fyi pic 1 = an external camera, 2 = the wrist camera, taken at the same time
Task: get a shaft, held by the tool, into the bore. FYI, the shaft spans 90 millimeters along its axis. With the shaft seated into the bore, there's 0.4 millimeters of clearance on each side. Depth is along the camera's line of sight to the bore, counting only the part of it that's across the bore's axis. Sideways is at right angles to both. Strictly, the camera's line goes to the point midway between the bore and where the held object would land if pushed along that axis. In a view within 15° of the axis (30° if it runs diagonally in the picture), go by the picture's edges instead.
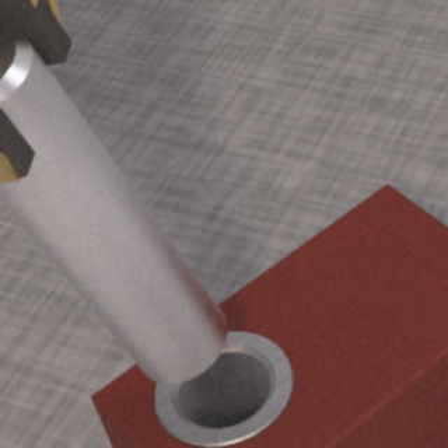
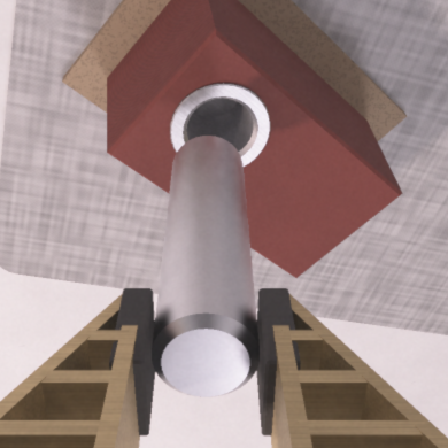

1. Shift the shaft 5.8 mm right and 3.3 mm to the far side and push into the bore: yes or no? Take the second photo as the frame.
No. Tilt the shaft's rear end 4° right and 11° to the far side, pivoting on its leading end. Then make that move, and push it straight in.

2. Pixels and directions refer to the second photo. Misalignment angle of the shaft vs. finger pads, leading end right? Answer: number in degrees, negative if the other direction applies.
0

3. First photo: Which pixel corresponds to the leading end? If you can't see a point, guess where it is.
x=186, y=346

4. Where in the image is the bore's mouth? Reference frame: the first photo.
x=223, y=385

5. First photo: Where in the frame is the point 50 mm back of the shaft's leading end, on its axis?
x=79, y=206

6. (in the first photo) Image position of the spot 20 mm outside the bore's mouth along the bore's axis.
x=205, y=330

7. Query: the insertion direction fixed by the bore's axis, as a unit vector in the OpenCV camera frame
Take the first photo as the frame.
[0.09, 0.74, 0.67]

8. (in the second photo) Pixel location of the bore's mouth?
x=220, y=131

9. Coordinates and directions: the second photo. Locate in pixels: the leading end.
x=207, y=166

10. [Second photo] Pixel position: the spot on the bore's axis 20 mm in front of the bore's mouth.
x=228, y=167

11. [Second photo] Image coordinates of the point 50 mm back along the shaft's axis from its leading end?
x=206, y=254

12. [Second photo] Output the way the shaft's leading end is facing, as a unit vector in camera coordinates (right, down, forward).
[0.00, -0.59, 0.81]

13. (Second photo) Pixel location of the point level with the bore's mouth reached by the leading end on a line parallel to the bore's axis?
x=200, y=126

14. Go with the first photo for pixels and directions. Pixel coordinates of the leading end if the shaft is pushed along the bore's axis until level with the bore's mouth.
x=208, y=408
